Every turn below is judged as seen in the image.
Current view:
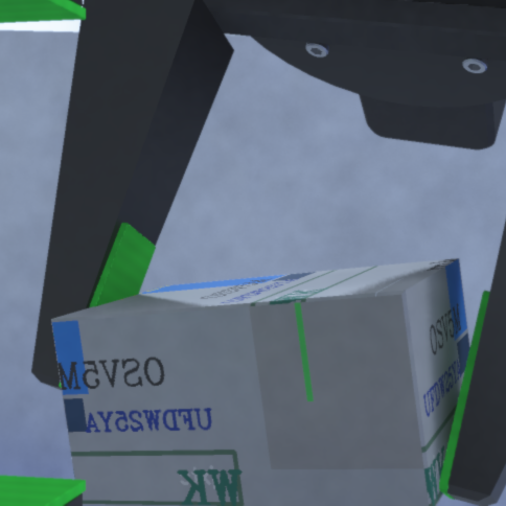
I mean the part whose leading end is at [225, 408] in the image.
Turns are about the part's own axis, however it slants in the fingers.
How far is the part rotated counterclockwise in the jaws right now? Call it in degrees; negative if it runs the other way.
15
